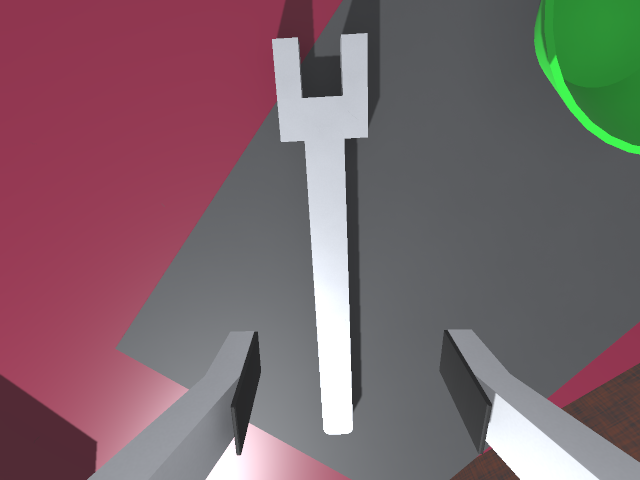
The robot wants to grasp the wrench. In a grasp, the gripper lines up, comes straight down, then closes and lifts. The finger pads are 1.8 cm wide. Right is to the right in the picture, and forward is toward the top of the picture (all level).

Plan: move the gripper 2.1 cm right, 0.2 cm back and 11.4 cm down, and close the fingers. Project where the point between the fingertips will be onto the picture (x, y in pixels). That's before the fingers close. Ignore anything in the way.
(367, 250)

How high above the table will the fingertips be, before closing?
0.8 cm

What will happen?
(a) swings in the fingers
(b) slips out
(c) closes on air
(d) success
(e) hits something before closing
e

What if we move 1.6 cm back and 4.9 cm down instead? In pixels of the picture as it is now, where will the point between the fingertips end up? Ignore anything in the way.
(342, 319)

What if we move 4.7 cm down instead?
(343, 293)

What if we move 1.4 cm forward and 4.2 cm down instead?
(343, 271)

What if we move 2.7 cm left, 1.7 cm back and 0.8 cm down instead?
(282, 372)

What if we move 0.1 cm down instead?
(350, 349)

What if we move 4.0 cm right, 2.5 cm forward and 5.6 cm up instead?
(569, 419)
